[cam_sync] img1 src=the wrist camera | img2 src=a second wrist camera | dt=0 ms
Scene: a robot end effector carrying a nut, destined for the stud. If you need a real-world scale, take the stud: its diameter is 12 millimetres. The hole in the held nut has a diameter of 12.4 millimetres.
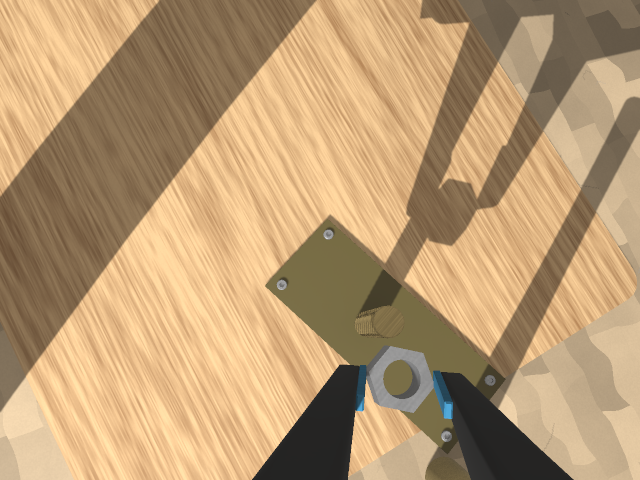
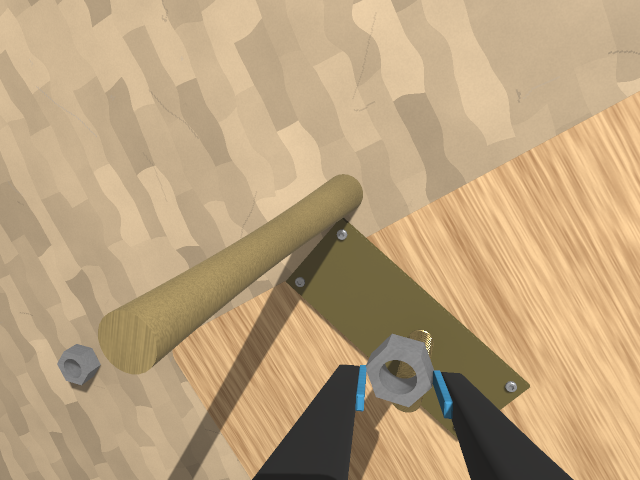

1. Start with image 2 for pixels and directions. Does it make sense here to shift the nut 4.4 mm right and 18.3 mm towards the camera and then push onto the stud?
Not yet. That move goes the wrong way. Shift the nut 4.4 mm right and 18.3 mm away from the camera. Then guide it straight on.
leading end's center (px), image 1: (394, 376)
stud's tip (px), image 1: (389, 321)
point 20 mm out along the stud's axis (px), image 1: (402, 320)
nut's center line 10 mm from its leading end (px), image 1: (401, 379)
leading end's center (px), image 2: (402, 362)
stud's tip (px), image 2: (405, 399)
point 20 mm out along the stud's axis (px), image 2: (397, 432)
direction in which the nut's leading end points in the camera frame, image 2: [0.30, -0.26, 0.92]
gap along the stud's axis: 7.1 mm
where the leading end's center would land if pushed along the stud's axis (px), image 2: (405, 352)
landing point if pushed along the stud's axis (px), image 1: (390, 374)
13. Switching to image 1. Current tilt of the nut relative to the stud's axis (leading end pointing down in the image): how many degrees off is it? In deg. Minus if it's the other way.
0
